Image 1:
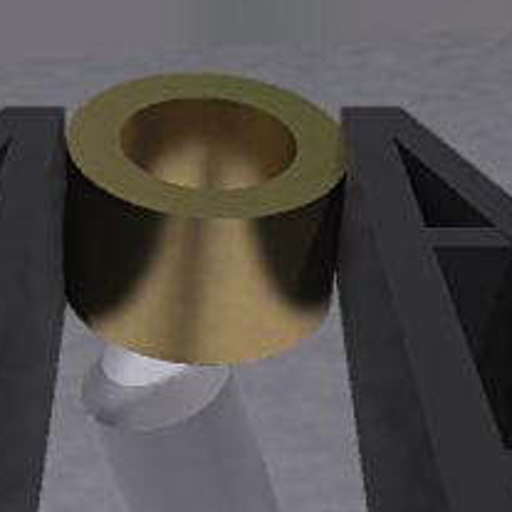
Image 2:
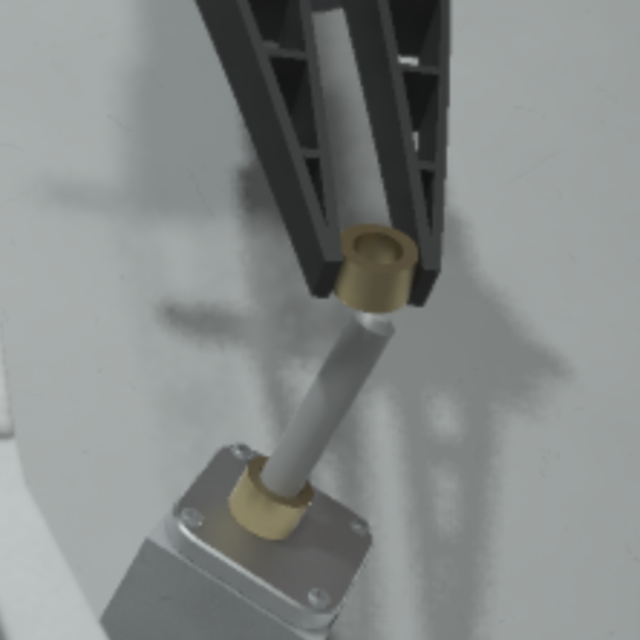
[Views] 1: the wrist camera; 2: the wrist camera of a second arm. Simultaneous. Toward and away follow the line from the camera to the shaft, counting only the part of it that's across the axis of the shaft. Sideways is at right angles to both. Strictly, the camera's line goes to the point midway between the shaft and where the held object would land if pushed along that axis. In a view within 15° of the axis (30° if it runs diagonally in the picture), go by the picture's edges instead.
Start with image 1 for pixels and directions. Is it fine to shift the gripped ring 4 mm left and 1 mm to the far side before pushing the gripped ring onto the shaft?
No. Swing the gripped ring's tail end 18.4 deg left, pivoting on its leading end. Then make that move, and guide it straight on.
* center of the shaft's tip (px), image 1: (147, 353)
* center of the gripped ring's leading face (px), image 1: (197, 286)
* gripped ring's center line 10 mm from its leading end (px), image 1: (207, 150)
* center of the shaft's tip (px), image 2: (378, 313)
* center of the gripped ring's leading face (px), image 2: (369, 289)
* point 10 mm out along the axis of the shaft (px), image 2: (399, 275)
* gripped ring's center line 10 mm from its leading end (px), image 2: (377, 250)
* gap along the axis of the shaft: 5 mm
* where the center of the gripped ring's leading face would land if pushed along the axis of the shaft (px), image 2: (359, 307)
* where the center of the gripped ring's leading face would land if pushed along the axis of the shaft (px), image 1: (215, 341)
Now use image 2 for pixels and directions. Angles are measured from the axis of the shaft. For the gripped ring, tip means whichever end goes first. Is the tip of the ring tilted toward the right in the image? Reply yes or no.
yes
